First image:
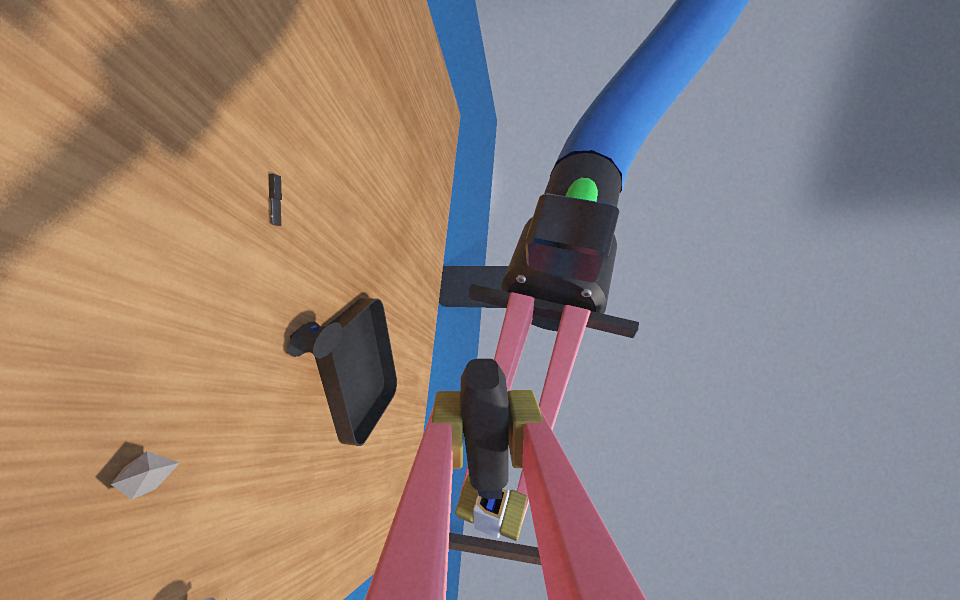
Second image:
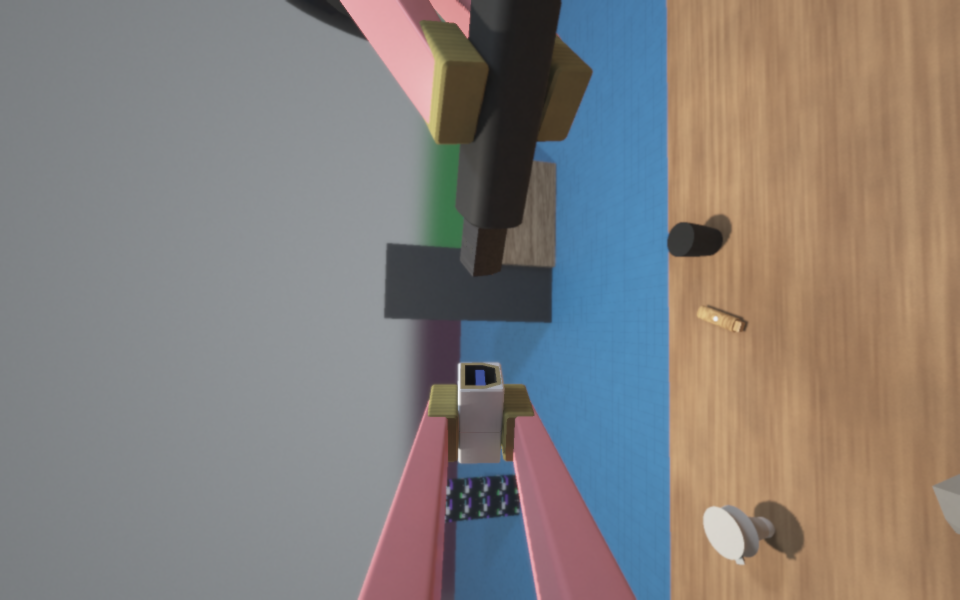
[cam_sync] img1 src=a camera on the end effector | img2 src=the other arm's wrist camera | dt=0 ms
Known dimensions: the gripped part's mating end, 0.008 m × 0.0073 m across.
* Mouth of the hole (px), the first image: [491, 499]
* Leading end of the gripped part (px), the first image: [489, 486]
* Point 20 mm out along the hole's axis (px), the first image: [492, 479]
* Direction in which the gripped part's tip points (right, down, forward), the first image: [0.06, 0.79, 0.60]
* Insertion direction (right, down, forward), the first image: [0.02, 0.71, 0.71]
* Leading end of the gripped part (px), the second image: [480, 268]
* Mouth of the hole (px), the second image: [480, 375]
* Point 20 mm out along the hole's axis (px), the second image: [482, 301]
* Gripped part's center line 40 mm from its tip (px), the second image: [507, 55]
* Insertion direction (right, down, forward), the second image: [-0.01, 0.90, 0.44]
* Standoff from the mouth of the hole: 26 mm
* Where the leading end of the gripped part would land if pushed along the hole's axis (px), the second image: [478, 364]
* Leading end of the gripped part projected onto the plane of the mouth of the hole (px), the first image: [488, 512]
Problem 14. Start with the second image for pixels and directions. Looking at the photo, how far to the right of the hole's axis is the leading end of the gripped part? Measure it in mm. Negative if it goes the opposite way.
0
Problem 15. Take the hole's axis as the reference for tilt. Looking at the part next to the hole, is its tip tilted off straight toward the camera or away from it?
Its tip is tilted off away from the camera.
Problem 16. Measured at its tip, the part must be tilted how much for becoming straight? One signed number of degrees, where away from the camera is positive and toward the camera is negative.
-6°
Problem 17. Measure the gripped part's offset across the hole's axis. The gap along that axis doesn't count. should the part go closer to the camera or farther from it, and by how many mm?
closer to the camera, 5 mm
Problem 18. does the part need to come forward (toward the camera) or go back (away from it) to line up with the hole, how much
forward, 5 mm
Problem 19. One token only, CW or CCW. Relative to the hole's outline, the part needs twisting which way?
CW
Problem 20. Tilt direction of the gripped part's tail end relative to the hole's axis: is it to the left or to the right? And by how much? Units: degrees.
Right, 5°
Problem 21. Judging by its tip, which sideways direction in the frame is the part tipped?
Left
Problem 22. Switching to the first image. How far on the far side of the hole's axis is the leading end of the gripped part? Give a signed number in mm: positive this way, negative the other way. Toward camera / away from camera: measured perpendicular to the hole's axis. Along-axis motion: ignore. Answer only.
-5
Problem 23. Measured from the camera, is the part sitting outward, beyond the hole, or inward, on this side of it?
Inward
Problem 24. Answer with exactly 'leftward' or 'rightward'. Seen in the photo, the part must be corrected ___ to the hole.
rightward
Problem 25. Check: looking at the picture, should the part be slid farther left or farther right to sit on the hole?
Farther right
